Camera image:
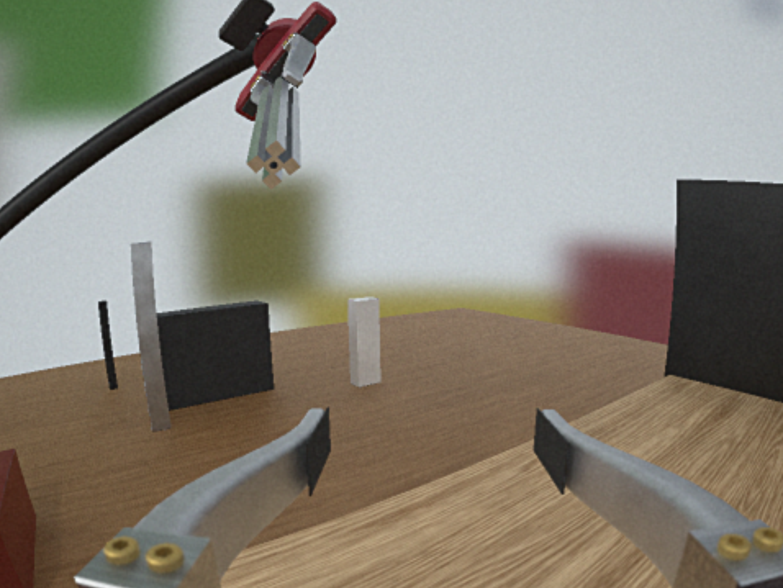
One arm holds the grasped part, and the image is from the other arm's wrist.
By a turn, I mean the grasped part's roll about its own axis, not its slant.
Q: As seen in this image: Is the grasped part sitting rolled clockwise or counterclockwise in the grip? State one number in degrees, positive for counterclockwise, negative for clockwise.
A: -16
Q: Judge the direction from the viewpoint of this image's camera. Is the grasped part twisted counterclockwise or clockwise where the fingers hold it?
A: clockwise
